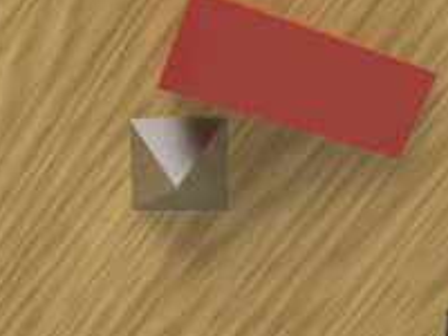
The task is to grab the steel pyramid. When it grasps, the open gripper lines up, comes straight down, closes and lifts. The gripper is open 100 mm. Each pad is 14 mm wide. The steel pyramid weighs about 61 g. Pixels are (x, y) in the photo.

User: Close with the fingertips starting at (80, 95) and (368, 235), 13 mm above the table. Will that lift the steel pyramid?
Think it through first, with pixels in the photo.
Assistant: Way in: clear.
The fingers overlap it by 7 mm from their tips.
They meet a corner or a slope.
That's too steep for friction to hold.
Answer: No
